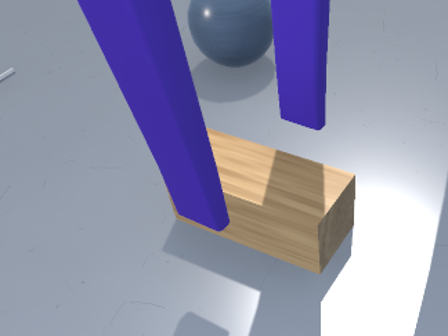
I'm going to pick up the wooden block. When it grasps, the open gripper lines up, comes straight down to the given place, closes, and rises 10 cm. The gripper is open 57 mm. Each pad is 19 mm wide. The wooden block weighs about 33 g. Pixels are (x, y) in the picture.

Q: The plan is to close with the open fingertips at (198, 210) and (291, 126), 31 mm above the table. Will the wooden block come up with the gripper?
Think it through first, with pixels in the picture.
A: Way in: clear.
Between the pads: nothing. They close 4 mm short of it.
Answer: No
